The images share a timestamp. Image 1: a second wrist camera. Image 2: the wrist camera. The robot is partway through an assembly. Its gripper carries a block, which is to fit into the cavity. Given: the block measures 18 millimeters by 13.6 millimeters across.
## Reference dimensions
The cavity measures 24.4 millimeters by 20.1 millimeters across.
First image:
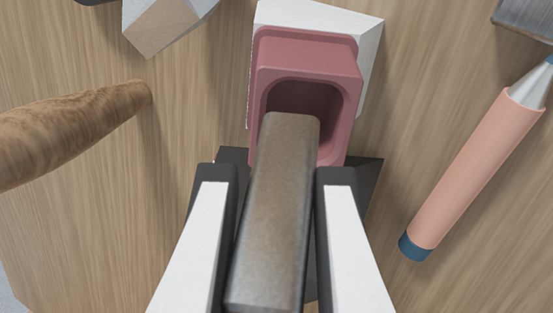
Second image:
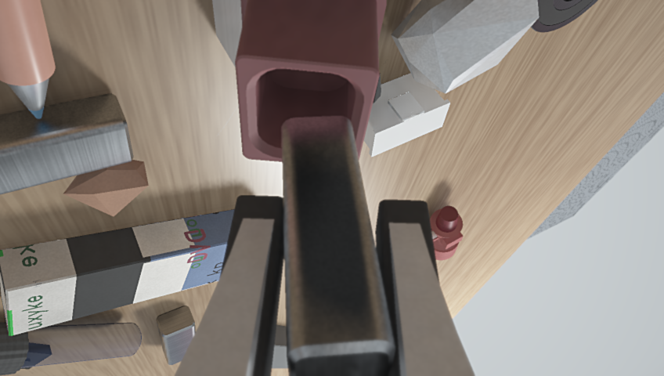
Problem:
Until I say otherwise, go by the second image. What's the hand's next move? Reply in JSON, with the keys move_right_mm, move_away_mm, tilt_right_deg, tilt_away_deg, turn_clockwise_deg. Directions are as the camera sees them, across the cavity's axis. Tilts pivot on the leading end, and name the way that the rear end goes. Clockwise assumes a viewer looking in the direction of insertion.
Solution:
{"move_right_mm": -3.1, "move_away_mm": -0.5, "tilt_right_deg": -6, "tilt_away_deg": 12, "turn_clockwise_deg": 5}
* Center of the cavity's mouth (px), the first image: x=302, y=126
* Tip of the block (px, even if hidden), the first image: x=291, y=138
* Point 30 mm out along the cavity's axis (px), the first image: x=307, y=201
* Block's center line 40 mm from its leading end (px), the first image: x=267, y=288
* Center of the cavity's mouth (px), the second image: x=303, y=120
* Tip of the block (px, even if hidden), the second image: x=316, y=150
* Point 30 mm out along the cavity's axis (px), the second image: x=292, y=248
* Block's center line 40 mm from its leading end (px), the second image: x=335, y=327
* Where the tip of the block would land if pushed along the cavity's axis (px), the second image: x=318, y=123
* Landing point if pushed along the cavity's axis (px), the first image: x=290, y=123

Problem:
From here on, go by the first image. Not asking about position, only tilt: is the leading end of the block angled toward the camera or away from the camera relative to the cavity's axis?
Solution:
Toward

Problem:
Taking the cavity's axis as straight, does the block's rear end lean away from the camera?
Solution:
Yes
